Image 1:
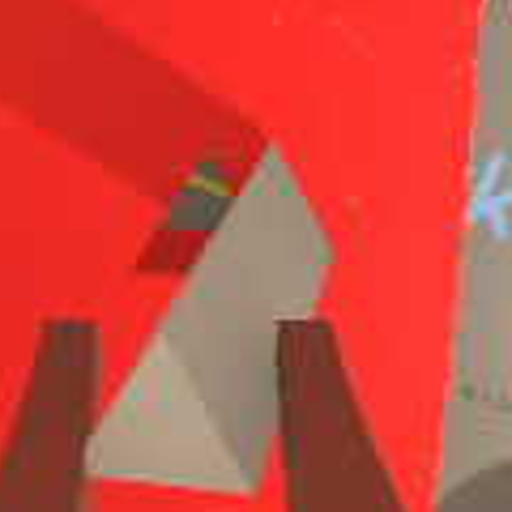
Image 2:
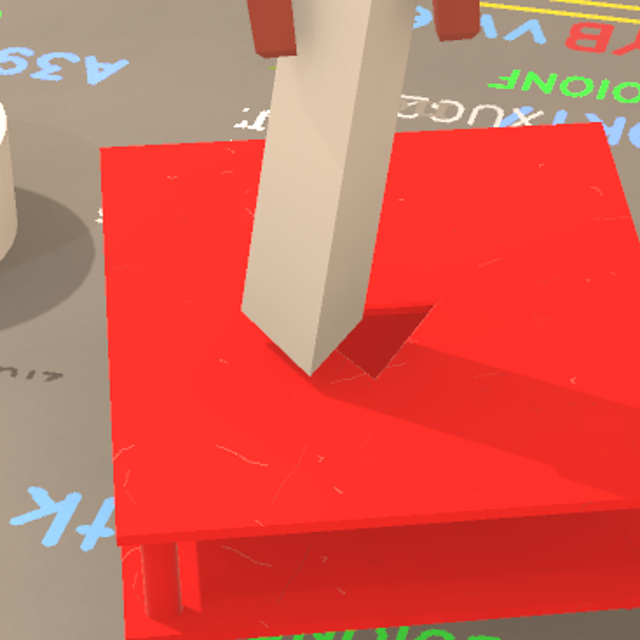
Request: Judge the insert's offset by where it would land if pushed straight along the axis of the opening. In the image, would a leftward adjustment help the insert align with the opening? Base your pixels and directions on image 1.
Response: Yes
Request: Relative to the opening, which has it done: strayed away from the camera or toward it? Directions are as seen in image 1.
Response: toward
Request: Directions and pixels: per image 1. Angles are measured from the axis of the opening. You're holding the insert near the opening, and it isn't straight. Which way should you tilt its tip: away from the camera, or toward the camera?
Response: toward
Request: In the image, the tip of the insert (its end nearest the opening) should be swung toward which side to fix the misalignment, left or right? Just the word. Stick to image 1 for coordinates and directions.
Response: left
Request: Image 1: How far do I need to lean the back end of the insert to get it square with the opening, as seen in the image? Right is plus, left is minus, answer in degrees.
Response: 9°
